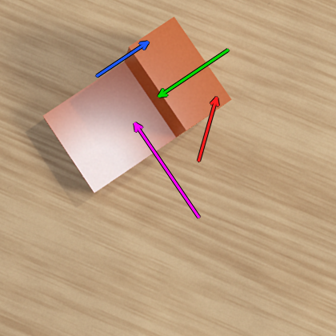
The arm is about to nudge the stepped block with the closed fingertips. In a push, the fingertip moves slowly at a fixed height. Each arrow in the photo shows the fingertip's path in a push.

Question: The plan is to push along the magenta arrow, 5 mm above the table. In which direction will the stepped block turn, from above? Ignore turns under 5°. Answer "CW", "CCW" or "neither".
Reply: CW

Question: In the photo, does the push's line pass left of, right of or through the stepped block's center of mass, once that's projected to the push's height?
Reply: Left of it

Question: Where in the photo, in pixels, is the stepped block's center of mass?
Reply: [151, 97]

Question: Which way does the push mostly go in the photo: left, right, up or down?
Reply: up

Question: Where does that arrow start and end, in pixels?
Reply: From [198, 216] to [135, 123]
